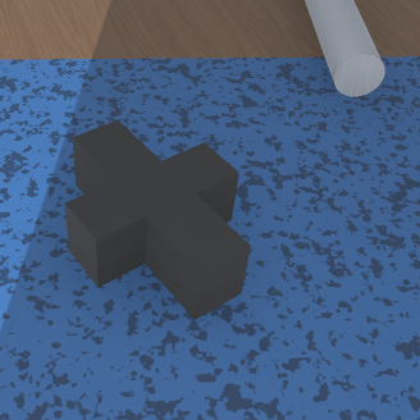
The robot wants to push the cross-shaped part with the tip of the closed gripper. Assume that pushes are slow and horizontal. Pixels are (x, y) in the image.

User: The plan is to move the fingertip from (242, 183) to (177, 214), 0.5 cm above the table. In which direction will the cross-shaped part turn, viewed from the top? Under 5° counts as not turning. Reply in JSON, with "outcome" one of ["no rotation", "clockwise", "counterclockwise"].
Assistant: {"outcome": "no rotation"}
